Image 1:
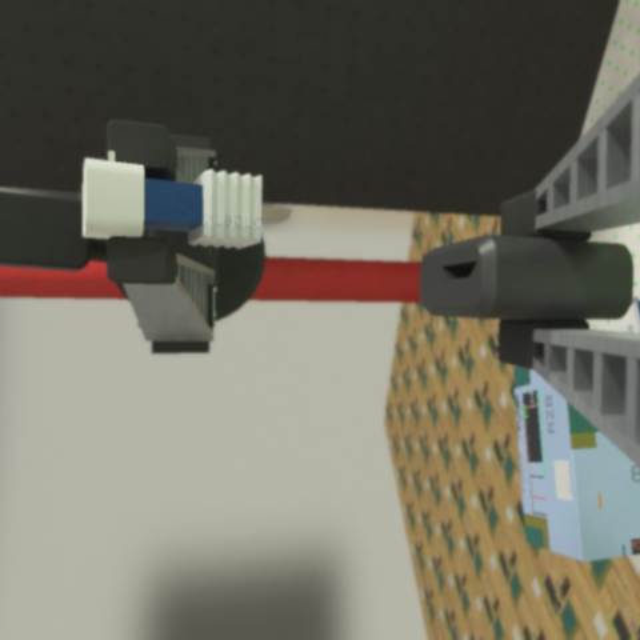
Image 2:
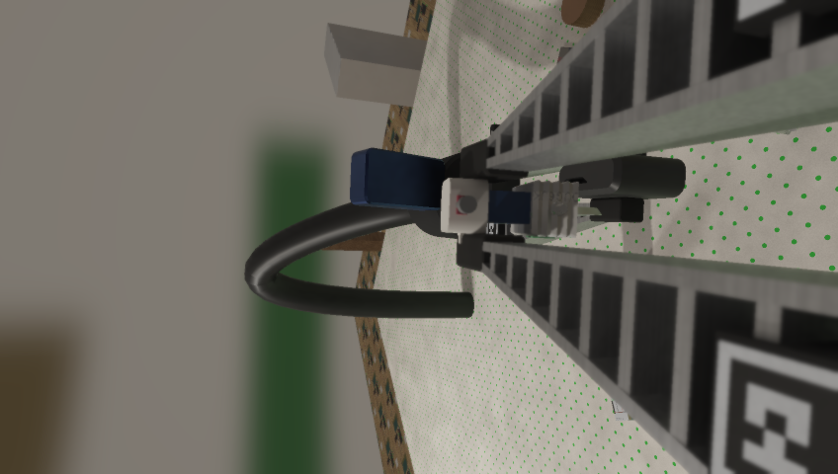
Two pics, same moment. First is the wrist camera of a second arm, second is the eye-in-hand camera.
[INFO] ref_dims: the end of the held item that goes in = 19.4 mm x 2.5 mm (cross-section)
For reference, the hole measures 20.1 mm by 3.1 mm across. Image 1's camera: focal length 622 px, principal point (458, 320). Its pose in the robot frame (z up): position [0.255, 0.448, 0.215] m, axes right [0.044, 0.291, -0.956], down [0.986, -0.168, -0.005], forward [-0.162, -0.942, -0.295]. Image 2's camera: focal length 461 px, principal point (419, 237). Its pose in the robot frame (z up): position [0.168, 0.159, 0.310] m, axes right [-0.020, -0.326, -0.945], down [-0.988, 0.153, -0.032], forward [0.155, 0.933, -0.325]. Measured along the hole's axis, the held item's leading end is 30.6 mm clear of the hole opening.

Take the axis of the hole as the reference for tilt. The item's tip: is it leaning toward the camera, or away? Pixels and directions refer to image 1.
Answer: away
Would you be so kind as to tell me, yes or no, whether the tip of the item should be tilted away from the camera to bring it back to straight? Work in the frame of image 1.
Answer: No
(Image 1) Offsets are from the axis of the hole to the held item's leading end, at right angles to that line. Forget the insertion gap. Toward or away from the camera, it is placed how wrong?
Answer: Too far away from the camera
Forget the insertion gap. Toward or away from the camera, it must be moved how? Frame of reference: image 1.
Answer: Toward the camera
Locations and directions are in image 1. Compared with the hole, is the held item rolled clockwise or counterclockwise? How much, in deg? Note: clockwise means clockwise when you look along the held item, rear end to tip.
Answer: 0.0°
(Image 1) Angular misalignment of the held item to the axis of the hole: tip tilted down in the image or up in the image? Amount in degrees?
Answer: 1.3° down
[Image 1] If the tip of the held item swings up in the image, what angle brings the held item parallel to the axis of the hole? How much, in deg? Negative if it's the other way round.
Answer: 1.3
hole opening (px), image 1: (458, 271)
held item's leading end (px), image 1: (282, 217)
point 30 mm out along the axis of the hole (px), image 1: (312, 265)
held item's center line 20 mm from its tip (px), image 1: (205, 210)
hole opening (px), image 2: (573, 181)
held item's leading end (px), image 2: (589, 212)
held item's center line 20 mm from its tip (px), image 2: (528, 209)
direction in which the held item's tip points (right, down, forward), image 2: [1.00, 0.04, 0.07]
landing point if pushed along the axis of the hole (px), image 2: (667, 216)
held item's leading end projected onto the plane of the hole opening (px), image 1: (391, 224)
